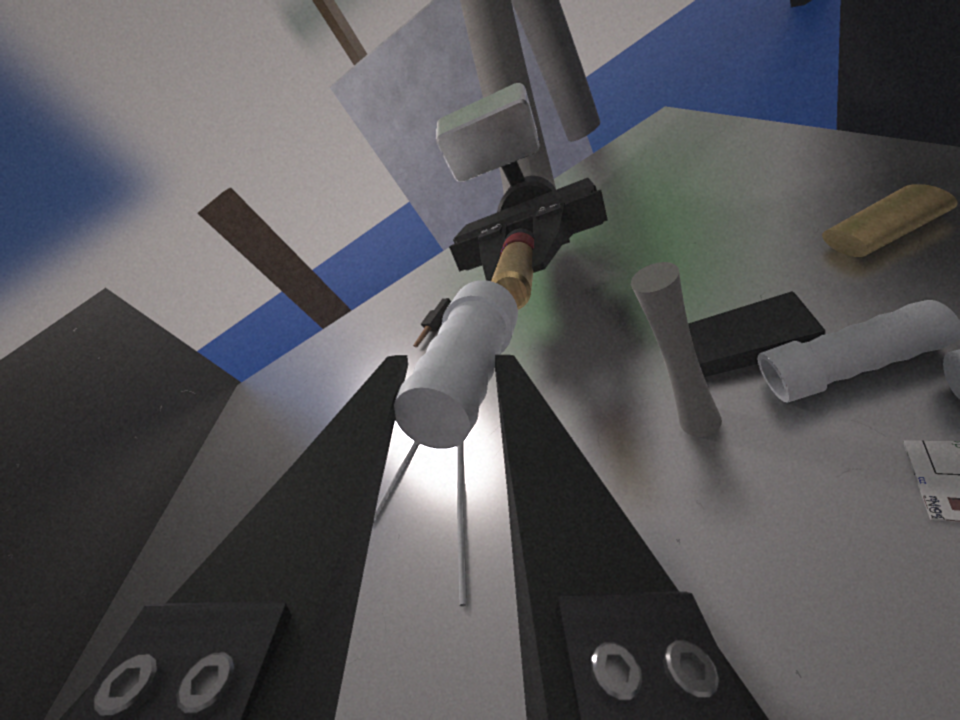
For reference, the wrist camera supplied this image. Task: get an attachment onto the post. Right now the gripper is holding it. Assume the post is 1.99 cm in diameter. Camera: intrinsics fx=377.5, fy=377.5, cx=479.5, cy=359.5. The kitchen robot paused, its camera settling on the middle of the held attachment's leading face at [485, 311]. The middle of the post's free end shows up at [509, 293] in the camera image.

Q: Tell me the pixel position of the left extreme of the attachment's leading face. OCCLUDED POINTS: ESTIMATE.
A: [454, 301]

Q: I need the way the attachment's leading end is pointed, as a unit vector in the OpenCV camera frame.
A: [0.22, -0.53, 0.82]

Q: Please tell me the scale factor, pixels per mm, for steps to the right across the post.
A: 2.1

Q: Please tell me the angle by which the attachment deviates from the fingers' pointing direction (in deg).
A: 14

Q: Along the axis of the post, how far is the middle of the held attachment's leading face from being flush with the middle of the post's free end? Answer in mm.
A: 29.2 mm

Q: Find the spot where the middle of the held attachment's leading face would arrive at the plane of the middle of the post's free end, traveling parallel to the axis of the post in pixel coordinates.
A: [494, 286]

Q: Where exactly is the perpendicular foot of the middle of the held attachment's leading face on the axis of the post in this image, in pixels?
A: [503, 319]

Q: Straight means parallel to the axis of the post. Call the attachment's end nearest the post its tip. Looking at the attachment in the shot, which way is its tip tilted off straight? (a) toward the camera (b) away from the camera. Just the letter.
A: a

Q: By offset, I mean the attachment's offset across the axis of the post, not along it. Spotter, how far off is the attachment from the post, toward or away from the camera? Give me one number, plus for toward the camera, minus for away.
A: +1.2 mm

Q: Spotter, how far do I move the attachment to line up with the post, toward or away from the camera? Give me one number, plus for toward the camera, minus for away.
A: -1.2 mm

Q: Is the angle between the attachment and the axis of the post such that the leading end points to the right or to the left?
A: right

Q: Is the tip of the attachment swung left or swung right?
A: It's swung right.

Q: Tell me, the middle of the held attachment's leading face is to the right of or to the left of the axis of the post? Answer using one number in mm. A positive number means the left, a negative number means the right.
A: 7.7

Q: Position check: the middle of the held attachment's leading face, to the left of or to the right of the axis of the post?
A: left
